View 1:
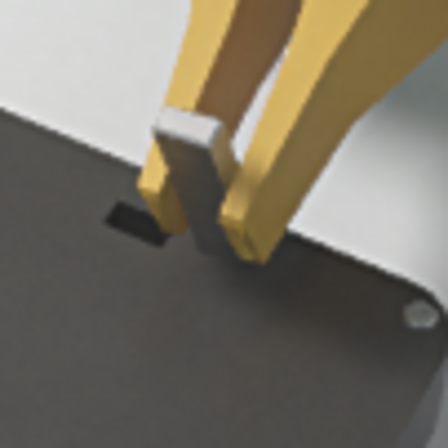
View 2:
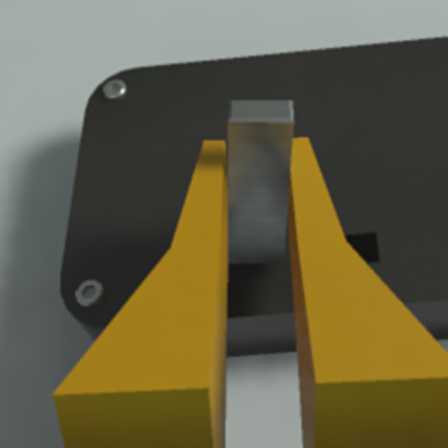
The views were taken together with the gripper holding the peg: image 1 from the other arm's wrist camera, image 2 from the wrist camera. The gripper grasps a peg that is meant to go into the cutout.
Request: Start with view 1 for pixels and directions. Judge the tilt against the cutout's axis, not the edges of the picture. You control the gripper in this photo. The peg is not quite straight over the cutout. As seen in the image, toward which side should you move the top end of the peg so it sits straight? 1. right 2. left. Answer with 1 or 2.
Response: 1
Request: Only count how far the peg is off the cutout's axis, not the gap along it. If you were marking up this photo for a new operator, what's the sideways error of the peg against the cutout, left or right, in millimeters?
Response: Right, 13.1 mm
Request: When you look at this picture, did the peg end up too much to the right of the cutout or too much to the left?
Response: right
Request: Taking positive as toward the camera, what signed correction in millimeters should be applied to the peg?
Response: -5.9 mm
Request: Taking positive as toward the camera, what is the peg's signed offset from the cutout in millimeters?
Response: +5.9 mm
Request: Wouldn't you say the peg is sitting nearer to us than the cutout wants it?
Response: Yes
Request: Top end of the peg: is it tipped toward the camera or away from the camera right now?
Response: toward
